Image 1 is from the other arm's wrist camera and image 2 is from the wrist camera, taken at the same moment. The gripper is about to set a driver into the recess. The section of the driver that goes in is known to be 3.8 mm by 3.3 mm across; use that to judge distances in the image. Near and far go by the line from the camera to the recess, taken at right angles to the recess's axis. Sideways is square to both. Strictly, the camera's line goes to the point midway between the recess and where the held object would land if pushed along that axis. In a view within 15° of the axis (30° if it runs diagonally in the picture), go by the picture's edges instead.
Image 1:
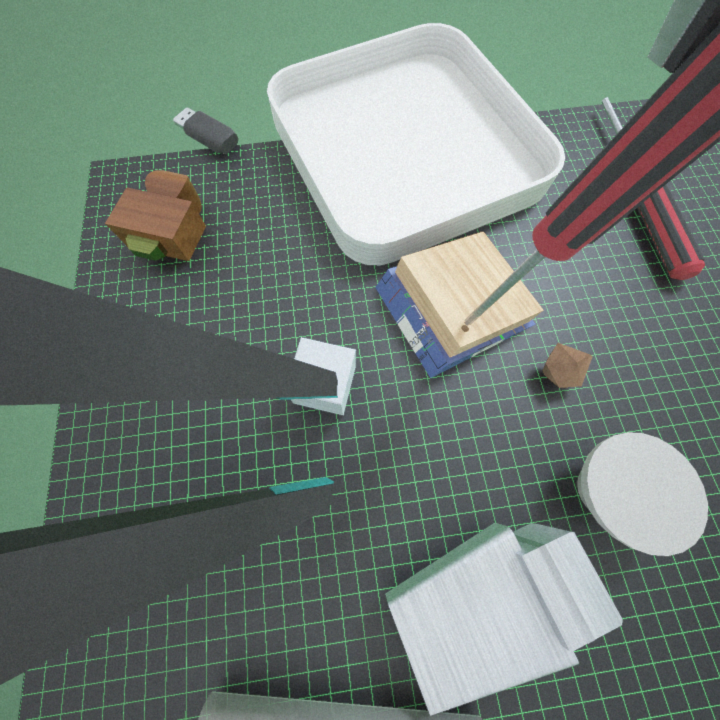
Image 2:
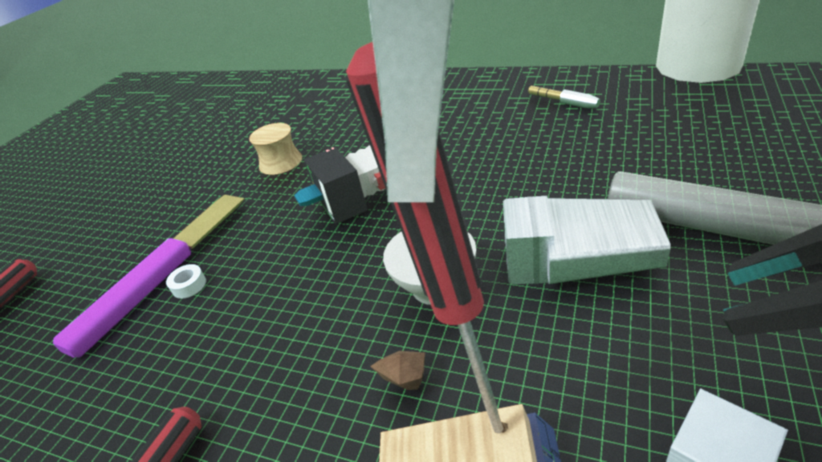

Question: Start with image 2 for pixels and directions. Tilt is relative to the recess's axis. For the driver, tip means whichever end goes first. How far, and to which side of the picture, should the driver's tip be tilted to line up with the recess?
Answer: 6° to the right
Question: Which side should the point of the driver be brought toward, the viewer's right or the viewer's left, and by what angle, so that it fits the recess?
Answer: The viewer's right, 6°
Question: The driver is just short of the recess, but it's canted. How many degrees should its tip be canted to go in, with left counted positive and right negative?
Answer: -6°
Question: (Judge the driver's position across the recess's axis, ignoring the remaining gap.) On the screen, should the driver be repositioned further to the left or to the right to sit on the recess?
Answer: It should be repositioned further to the right.
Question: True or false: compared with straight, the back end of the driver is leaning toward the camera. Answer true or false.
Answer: false
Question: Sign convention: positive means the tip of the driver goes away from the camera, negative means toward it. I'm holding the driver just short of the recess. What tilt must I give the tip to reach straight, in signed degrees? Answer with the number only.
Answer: 2
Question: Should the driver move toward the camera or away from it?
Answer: away
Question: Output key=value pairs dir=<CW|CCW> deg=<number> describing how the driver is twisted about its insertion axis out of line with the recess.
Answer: dir=CCW deg=20
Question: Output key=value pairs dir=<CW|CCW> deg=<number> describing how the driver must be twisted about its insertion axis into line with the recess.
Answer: dir=CW deg=20
